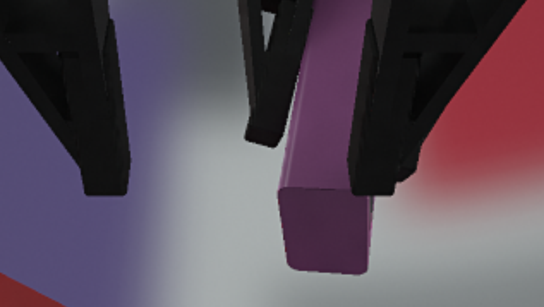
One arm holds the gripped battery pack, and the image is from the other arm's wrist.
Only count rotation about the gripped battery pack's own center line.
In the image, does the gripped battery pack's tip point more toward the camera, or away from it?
Toward
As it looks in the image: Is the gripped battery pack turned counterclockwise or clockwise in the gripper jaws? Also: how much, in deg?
19° counterclockwise
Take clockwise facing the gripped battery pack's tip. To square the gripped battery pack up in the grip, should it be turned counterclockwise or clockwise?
Clockwise
